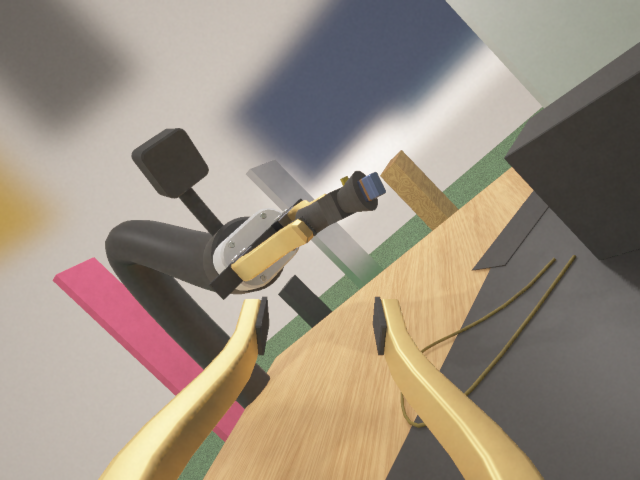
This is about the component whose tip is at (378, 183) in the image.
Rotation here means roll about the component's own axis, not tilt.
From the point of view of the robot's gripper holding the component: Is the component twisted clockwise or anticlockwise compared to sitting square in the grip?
Anticlockwise

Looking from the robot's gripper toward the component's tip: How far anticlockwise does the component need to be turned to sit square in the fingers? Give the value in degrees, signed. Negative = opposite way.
-17
